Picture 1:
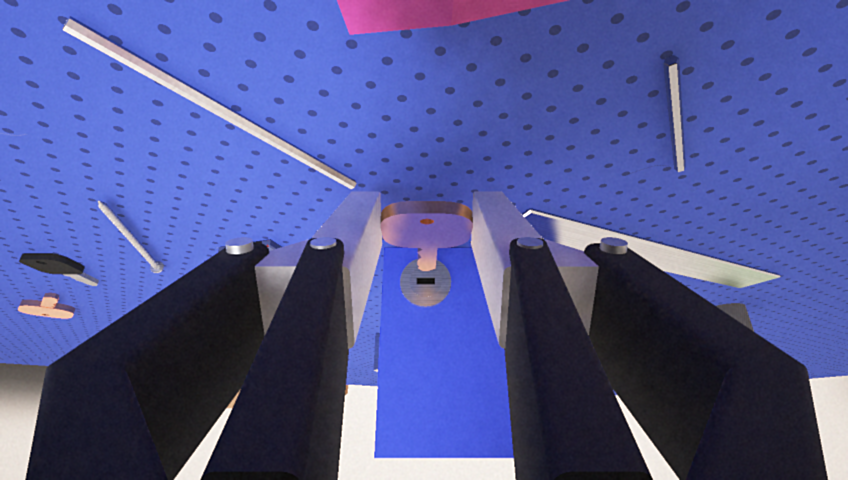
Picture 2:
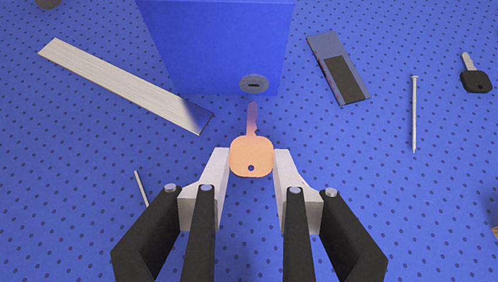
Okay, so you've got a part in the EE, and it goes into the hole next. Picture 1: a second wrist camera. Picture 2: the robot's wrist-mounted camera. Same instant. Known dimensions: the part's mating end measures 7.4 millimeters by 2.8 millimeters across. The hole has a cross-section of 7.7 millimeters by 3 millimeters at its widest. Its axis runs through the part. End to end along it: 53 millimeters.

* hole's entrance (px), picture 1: (425, 281)
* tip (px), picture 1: (425, 267)
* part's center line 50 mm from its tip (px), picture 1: (427, 212)
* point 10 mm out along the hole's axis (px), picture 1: (425, 272)
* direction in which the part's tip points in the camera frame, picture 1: [-0.01, 0.39, 0.92]
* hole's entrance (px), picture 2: (253, 85)
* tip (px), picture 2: (253, 102)
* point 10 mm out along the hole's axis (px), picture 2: (253, 97)
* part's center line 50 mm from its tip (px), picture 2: (250, 172)
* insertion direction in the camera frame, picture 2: [0.03, -0.91, 0.41]
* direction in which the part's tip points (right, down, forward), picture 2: [0.04, -0.89, 0.46]
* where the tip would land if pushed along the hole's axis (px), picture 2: (253, 86)
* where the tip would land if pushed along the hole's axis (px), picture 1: (425, 279)
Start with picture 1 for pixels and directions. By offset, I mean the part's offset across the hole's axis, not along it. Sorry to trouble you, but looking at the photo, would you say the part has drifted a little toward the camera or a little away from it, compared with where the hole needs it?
away
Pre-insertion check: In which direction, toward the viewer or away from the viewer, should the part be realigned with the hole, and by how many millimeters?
Toward the viewer, 1 mm
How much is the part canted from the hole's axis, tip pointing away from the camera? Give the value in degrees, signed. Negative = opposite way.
+3
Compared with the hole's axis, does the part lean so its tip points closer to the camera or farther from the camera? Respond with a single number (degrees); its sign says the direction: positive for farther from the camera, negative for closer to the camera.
+3
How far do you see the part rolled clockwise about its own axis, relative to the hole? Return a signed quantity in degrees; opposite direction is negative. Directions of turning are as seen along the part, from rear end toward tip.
0
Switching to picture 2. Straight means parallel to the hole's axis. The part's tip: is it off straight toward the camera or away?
Away, by 3°.
